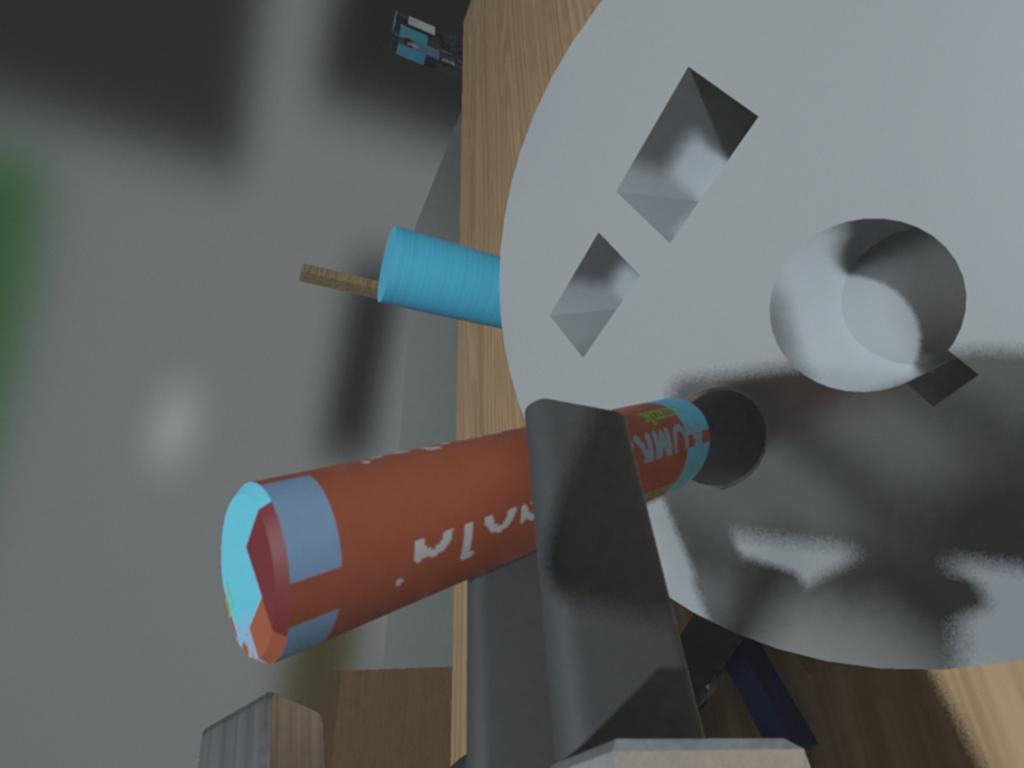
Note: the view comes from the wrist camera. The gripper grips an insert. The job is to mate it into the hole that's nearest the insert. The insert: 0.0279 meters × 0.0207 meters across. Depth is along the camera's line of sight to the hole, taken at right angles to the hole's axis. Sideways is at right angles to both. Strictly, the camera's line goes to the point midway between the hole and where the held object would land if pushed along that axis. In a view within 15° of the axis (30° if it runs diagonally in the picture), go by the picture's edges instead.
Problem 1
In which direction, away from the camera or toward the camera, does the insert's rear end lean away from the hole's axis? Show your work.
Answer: Leading end at (664, 445)
50 mm back along its center line: (518, 491)
If it were straight, that would be at (508, 505)
The difference has a component of 13.3 px toward the camera
At about 3.13 px/mm, that's 13.3 / 3.13 = 4.2 mm
Its rear end leans asin(4.2 / 50) = 5° that way, so its leading end points away from the camera
Answer: Toward

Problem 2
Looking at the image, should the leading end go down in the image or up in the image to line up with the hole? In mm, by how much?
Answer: 3.0 mm down
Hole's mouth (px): (713, 439)
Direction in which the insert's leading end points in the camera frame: [0.73, -0.09, 0.68]
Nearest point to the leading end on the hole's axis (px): (672, 456)
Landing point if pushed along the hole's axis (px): (705, 430)
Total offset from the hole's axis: 3.1 mm
